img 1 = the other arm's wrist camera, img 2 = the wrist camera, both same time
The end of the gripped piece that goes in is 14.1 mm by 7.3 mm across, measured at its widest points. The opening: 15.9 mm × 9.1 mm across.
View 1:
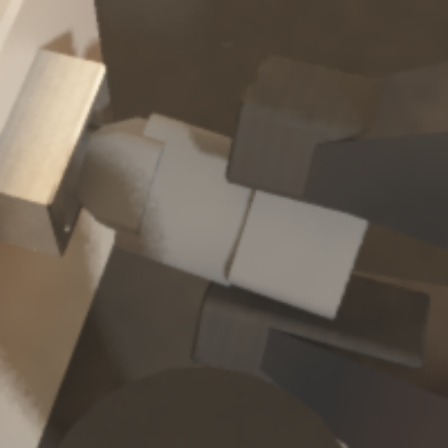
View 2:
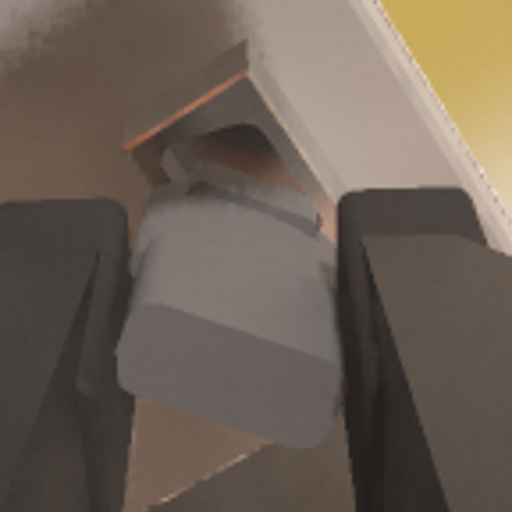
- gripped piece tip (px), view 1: (88, 165)
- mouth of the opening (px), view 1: (84, 163)
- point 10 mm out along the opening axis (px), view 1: (163, 183)
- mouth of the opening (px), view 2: (248, 200)
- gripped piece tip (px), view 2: (246, 203)
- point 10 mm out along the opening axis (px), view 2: (250, 248)
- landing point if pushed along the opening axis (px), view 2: (246, 201)
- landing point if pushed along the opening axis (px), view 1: (84, 164)

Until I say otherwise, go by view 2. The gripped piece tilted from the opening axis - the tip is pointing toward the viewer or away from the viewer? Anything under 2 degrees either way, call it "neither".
away

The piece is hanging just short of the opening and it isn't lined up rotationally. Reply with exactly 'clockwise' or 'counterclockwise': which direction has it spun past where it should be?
counterclockwise

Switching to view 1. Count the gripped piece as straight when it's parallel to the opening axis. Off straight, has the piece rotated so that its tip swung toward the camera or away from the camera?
Away from the camera

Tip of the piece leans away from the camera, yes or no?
Yes

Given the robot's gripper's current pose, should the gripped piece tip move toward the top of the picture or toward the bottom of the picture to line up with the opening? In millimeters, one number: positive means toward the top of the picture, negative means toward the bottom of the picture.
0.1
